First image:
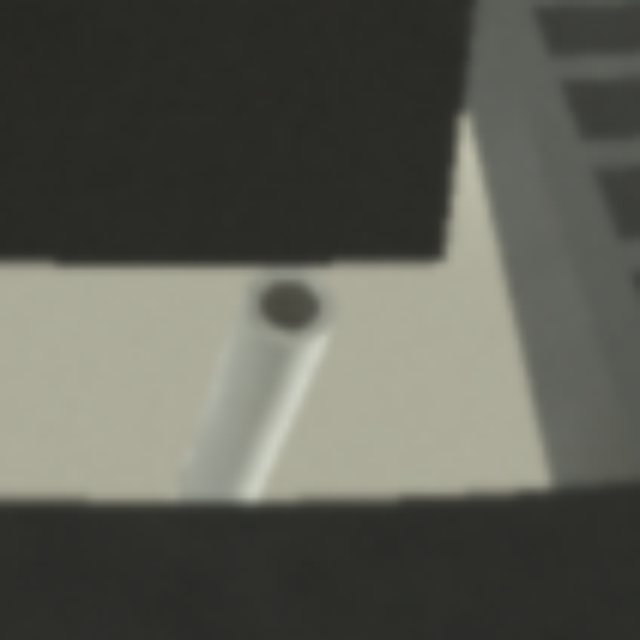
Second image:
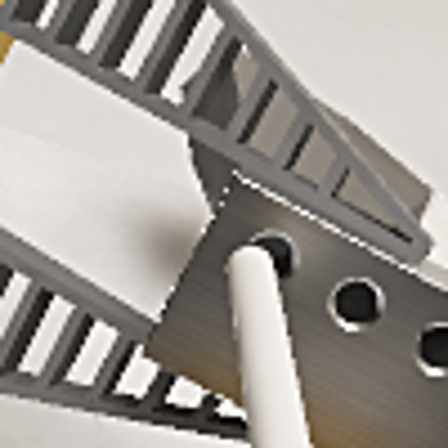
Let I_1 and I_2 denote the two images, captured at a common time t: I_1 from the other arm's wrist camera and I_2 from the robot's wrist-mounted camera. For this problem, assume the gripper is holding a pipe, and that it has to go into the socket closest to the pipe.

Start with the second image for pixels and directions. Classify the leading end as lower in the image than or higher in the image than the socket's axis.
higher

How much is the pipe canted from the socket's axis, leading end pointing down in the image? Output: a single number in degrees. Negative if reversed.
-13

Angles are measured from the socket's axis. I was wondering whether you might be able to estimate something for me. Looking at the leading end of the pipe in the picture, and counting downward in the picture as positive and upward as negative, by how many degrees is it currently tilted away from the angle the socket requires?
-13°

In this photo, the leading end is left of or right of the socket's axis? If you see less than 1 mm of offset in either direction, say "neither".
left

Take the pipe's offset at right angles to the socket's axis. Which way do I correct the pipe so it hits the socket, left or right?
right

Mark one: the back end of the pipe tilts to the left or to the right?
right

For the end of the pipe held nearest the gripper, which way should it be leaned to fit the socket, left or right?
left
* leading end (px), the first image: [289, 305]
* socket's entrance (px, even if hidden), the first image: [302, 154]
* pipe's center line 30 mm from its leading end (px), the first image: [221, 477]
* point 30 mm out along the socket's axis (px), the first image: [288, 427]
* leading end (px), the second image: [250, 268]
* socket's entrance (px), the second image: [271, 257]
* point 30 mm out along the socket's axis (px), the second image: [264, 299]
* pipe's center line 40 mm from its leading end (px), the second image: [273, 407]
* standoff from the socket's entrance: 12.3 mm
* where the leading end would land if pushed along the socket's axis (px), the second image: [253, 252]
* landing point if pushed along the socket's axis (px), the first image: [295, 182]

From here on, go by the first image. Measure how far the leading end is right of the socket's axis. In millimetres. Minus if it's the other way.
-0.4
